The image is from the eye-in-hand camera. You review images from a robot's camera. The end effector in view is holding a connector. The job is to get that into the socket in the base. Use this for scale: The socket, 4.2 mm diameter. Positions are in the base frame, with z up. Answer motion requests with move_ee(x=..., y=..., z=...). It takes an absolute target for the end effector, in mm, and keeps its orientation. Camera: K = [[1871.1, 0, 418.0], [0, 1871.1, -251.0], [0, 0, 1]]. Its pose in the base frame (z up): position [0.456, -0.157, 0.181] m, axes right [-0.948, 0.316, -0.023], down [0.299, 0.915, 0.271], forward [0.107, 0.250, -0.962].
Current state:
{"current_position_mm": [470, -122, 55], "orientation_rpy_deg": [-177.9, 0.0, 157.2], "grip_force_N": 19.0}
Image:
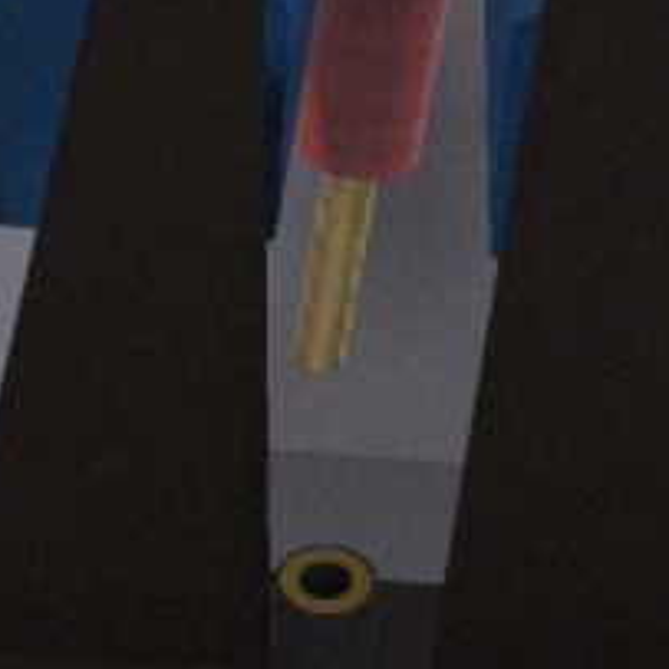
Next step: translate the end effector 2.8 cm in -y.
move_ee(x=470, y=-150, z=55)

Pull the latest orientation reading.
[-177.9, 0.0, 157.2]
